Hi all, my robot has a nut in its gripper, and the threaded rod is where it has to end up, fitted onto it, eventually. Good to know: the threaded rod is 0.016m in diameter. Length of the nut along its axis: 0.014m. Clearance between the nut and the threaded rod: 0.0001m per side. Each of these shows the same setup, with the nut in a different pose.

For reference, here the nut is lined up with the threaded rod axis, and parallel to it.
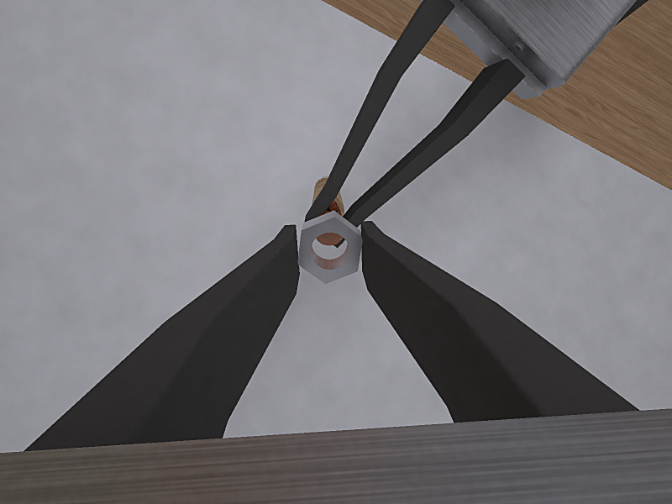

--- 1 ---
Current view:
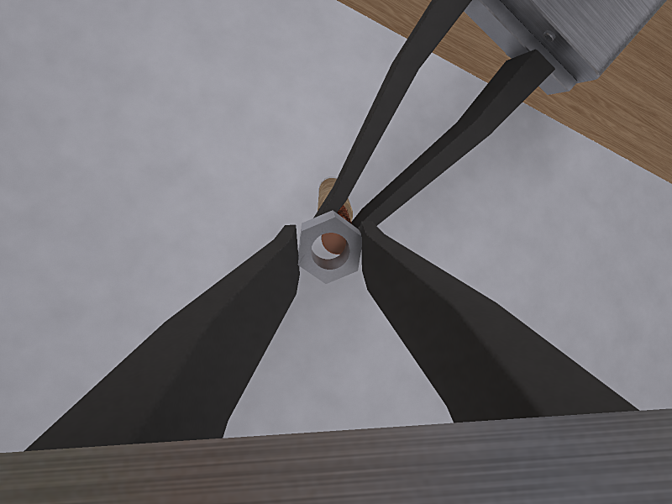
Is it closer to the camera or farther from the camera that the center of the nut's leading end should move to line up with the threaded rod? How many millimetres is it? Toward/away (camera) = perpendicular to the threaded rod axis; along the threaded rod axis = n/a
Closer, 0.1 mm
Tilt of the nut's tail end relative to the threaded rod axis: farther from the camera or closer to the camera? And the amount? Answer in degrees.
Farther, 0.7°
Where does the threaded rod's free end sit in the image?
(338, 239)
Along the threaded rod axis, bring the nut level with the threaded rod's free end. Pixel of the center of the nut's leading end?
(328, 240)
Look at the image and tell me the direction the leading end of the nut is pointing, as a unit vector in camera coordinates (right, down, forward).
[-0.10, -0.31, 0.94]
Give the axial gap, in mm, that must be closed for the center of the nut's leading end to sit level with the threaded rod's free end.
3.2 mm

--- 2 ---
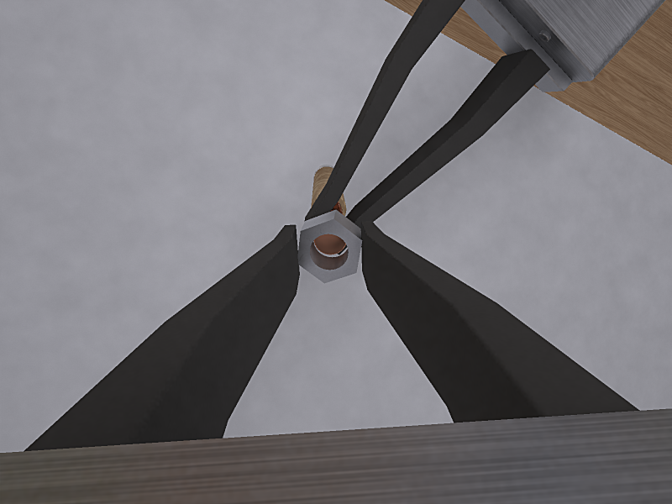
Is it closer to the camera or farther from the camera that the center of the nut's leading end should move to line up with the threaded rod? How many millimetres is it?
Farther, 1.5 mm
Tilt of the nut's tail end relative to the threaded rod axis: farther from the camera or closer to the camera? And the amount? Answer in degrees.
Farther, 0.6°
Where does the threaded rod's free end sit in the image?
(330, 239)
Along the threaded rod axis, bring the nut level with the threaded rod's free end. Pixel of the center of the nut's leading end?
(331, 236)
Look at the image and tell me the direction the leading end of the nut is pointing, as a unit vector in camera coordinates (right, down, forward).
[0.05, -0.38, 0.92]
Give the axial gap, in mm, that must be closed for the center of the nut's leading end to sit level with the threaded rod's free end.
5.4 mm

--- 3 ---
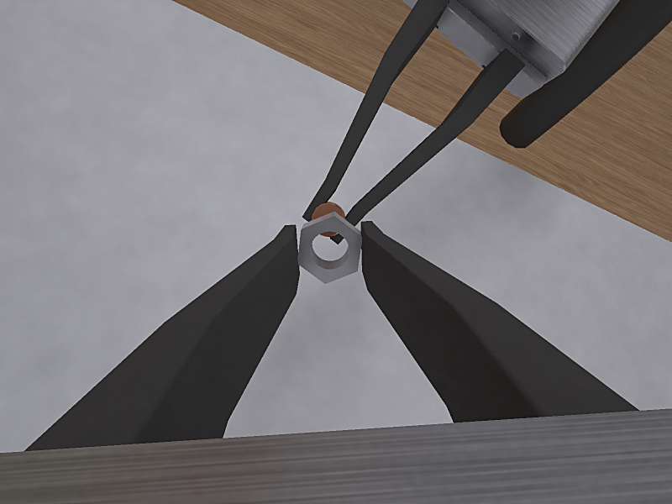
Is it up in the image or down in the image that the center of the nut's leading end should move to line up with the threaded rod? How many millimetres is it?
Up, 10.6 mm
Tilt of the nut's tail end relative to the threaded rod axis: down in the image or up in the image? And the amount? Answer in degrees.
Down, 8.7°
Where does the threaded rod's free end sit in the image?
(328, 219)
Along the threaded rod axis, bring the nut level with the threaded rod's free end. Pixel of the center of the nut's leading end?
(330, 242)
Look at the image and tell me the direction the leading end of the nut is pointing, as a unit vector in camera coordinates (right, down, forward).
[-0.01, -0.24, 0.97]
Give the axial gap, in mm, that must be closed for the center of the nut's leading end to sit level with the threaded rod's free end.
Hard to tell from nearly end-on: about 0 to 7 mm. A side view would help.

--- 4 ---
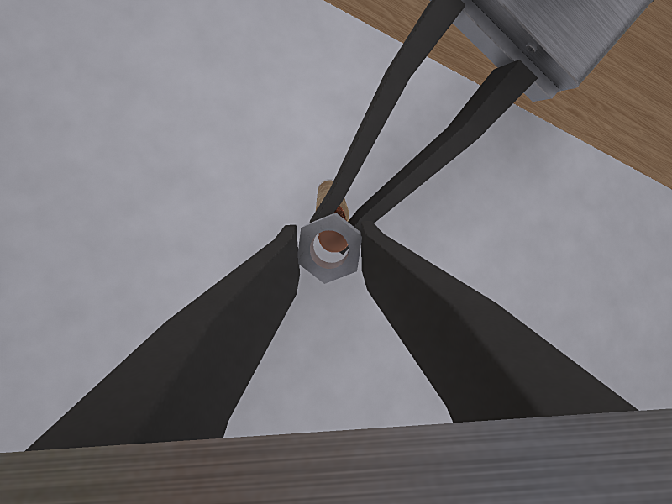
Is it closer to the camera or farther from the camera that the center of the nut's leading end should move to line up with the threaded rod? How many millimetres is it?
Farther, 0.5 mm
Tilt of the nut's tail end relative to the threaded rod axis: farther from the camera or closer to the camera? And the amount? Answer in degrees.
Closer, 8.6°
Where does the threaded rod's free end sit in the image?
(334, 237)
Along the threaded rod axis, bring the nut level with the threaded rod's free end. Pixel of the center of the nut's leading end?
(330, 237)
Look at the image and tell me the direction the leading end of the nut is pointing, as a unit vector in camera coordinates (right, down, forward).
[0.04, -0.16, 0.99]
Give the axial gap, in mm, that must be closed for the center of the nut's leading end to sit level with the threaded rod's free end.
13.6 mm

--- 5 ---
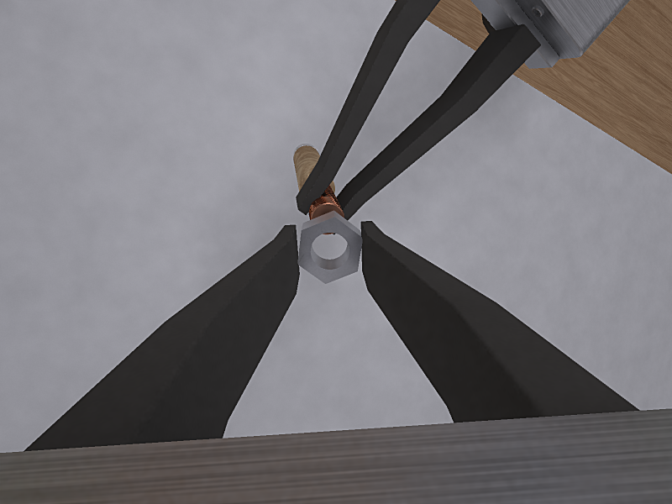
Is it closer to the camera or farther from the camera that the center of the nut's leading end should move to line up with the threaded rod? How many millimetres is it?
Closer, 8.3 mm
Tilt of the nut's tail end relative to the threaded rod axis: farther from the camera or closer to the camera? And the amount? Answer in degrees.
Closer, 8.4°
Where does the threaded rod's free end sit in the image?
(327, 219)
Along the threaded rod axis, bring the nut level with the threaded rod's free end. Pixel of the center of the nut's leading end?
(327, 236)
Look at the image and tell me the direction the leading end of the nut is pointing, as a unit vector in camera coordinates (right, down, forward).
[-0.04, -0.30, 0.95]
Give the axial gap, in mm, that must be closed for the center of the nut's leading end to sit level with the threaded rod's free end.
6.6 mm

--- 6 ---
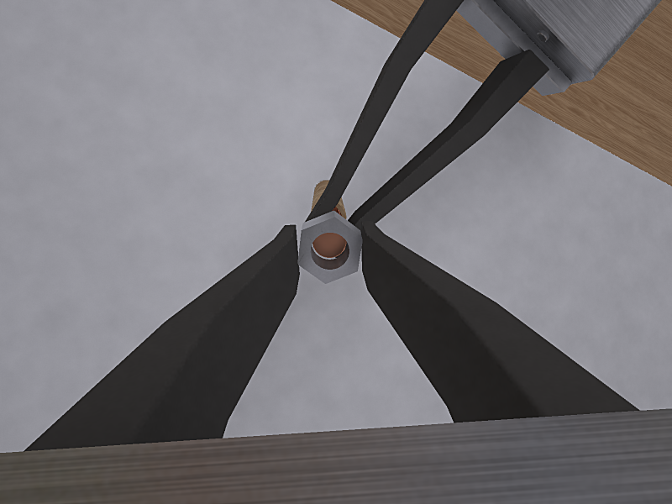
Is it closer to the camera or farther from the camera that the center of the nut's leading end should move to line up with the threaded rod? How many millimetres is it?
Closer, 0.1 mm
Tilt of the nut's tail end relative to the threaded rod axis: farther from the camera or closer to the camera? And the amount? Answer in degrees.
0.0°
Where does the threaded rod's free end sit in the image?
(329, 242)
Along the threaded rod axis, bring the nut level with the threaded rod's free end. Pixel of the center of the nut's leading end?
(329, 242)
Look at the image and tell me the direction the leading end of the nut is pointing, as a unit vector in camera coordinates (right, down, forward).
[-0.04, -0.30, 0.95]
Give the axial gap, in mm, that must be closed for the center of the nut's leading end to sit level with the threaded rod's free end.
0.2 mm

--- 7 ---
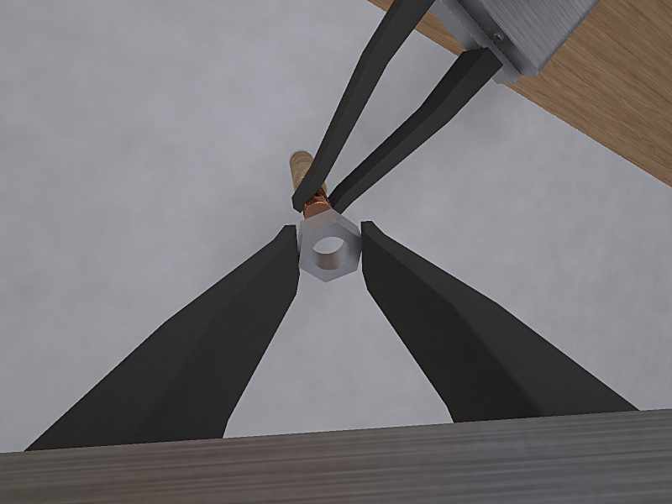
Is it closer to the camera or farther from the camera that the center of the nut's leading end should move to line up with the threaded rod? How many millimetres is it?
0.0 mm
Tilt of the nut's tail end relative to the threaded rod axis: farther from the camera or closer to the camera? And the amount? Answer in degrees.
Farther, 6.8°
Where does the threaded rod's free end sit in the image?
(319, 216)
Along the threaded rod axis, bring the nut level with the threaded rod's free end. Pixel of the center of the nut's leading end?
(319, 216)
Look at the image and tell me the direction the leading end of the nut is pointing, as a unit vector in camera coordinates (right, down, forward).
[-0.16, -0.51, 0.85]
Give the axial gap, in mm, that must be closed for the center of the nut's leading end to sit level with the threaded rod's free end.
30.8 mm
